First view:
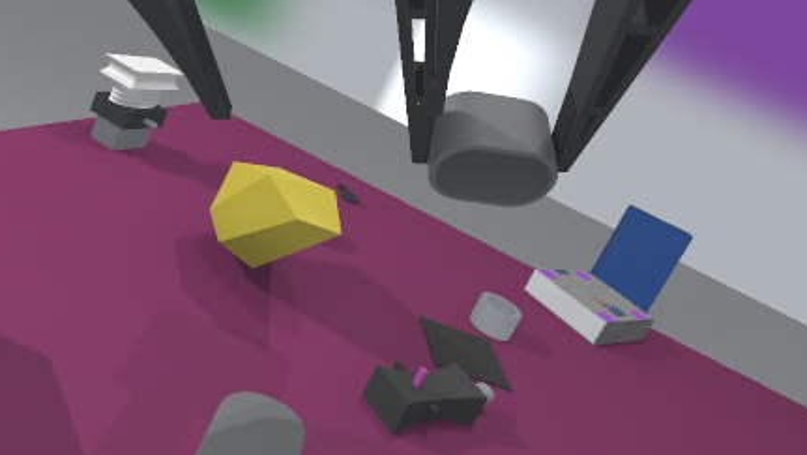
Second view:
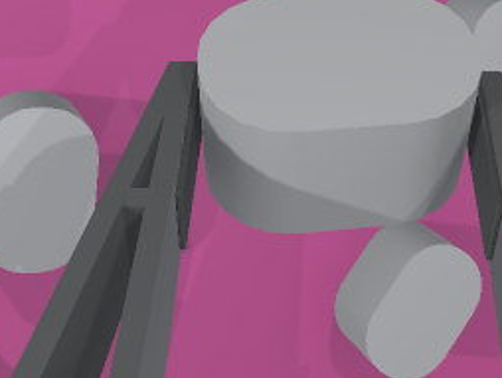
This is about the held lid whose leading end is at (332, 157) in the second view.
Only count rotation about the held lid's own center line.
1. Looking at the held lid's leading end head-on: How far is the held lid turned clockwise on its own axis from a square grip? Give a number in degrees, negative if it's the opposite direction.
8

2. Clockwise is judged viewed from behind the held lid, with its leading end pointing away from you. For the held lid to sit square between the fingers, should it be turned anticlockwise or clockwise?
clockwise

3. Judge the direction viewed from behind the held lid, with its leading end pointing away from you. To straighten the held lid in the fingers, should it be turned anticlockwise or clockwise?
clockwise
